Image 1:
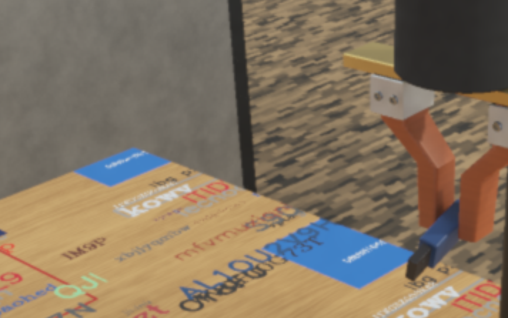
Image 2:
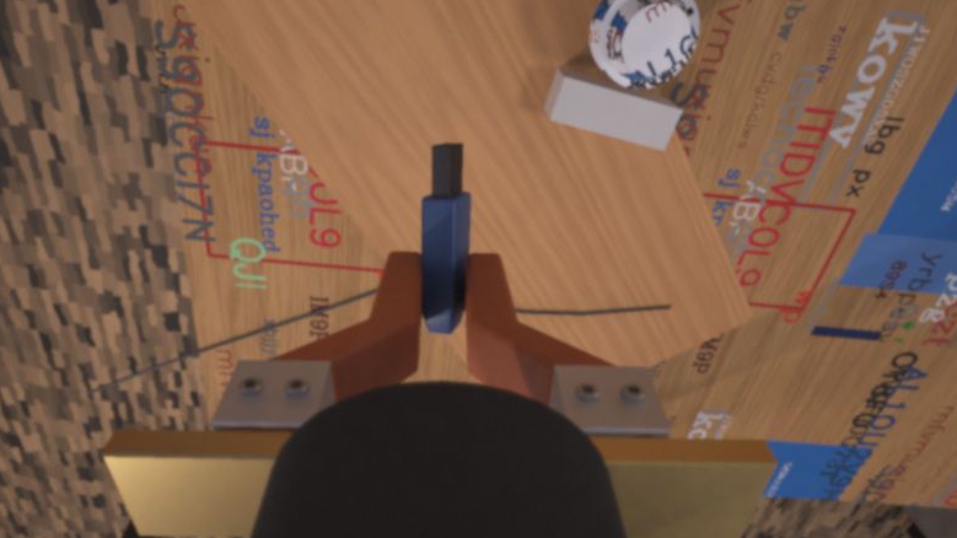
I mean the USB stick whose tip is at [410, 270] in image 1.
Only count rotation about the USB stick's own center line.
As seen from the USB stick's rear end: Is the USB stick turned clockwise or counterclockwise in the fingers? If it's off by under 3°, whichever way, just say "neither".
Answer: counterclockwise

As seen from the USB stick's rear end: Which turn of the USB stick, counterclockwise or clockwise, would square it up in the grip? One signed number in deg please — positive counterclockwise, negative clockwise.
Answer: -17
